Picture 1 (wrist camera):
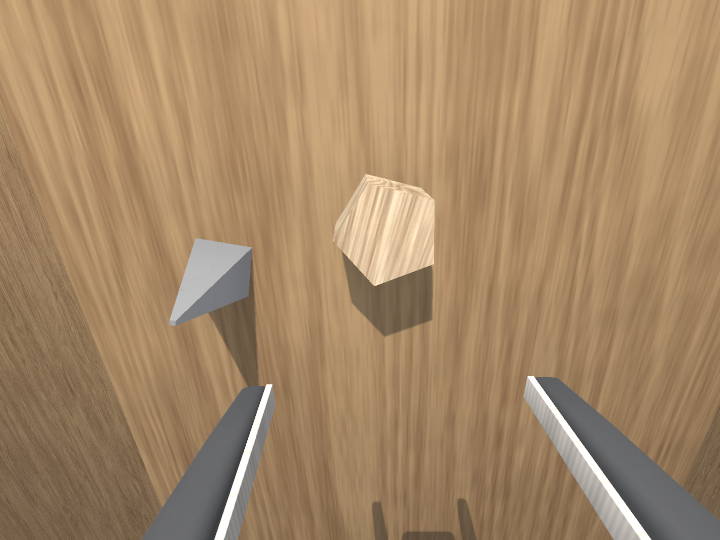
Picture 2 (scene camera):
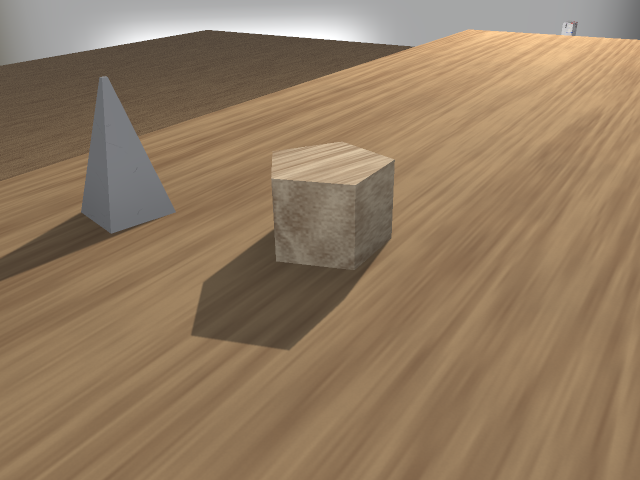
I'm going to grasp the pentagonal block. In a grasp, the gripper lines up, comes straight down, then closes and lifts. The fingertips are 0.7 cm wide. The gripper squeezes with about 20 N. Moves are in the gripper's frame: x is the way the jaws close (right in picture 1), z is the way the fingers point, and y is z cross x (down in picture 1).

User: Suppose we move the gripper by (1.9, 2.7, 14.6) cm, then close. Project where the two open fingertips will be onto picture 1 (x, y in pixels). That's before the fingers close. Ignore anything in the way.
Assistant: (352, 270) and (448, 267)

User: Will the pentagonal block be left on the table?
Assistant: Yes

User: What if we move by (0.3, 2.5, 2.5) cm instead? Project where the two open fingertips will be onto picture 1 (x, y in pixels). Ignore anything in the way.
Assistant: (307, 399) and (490, 393)

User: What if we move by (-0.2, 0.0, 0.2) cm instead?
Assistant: (269, 389) and (515, 381)

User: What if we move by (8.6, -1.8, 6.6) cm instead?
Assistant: (508, 240) and (663, 236)
